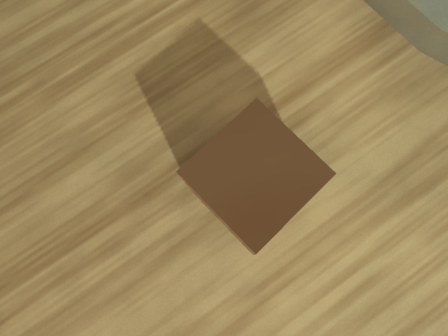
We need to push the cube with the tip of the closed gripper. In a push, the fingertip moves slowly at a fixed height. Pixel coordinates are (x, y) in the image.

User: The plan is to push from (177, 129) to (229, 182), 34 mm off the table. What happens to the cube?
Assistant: It slides, and turns counterclockwise by about 35° (seen from above).
